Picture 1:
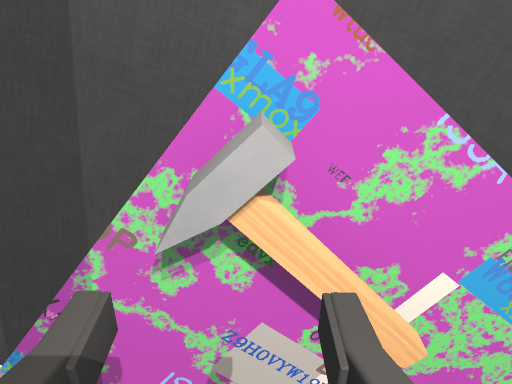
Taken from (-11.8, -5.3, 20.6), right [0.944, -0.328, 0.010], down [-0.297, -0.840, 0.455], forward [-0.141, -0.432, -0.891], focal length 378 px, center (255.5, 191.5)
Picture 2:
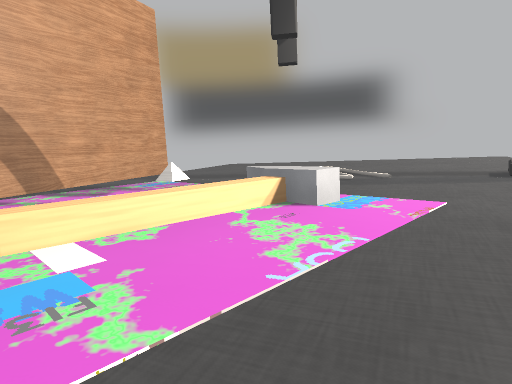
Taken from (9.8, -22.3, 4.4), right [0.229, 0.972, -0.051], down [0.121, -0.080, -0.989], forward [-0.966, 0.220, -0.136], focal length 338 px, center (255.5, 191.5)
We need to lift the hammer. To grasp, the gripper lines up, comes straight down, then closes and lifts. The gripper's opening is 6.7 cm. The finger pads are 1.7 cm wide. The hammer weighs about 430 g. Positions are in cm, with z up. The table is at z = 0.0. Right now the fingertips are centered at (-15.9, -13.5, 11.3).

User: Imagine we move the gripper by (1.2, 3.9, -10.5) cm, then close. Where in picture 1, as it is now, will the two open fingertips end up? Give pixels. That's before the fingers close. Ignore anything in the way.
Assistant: (163, 104) and (291, 106)

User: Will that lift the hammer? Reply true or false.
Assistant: false

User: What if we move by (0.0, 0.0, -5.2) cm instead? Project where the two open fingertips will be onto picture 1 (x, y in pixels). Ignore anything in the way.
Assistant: (152, 225) and (301, 226)

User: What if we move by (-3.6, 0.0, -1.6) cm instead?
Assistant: (44, 302) and (221, 303)

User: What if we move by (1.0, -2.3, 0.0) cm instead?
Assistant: (172, 350) and (363, 350)

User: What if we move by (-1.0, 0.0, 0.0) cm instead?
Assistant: (88, 318) and (291, 319)

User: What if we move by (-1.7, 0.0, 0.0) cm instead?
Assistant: (68, 323) and (270, 324)

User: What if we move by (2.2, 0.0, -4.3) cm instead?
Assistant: (194, 222) and (353, 223)
